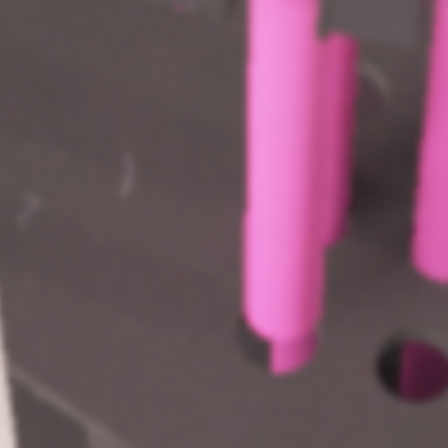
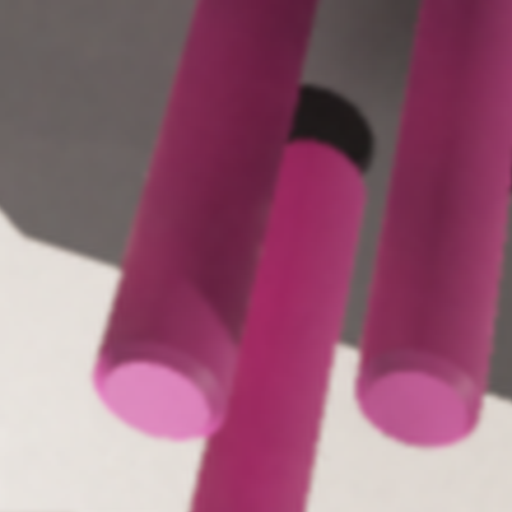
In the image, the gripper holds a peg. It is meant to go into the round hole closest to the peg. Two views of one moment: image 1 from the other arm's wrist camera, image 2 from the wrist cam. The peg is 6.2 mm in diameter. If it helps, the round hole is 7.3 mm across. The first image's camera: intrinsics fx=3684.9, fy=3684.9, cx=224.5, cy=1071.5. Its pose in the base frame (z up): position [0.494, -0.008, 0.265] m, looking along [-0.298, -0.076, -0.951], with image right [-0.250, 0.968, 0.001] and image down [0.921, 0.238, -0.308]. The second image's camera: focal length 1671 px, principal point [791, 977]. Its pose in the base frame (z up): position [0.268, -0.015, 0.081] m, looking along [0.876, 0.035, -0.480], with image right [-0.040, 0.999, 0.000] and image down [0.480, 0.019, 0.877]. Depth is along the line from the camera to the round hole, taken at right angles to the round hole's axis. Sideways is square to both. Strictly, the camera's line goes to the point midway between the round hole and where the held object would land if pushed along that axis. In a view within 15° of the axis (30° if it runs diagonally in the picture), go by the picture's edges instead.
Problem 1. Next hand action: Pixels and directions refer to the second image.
It's lined up and straight, so slide it straight in.
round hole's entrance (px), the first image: [278, 333]
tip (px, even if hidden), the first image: [284, 311]
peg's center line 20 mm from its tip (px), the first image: [288, 186]
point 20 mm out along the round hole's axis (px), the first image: [281, 211]
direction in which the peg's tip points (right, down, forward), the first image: [0.00, 0.31, 0.95]
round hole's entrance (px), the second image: [318, 136]
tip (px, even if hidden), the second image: [317, 178]
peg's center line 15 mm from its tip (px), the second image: [283, 341]
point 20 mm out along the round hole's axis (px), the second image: [272, 350]
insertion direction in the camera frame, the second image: [0.00, -0.88, 0.48]
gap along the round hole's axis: 4 mm
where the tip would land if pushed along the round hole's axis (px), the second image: [325, 138]
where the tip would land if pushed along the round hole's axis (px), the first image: [283, 335]
